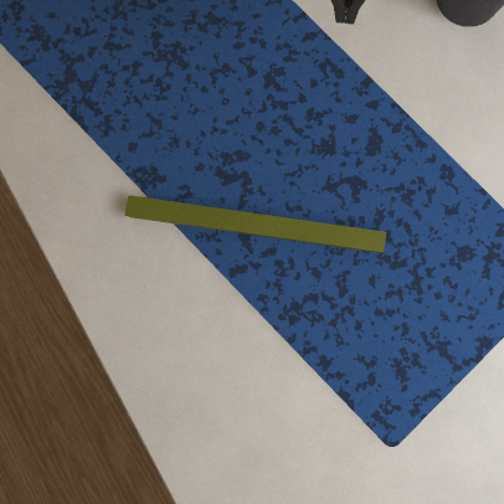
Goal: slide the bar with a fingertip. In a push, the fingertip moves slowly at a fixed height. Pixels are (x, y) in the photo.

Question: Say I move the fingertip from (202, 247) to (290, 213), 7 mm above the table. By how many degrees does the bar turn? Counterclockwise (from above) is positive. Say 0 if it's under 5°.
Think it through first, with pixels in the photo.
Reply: In the photo, it goes mostly right.
The center of mass is at (256, 224).
The push's line passes through the center of mass.
Pushing right, through the center of mass, slides it with almost no turn.
Answer: 0
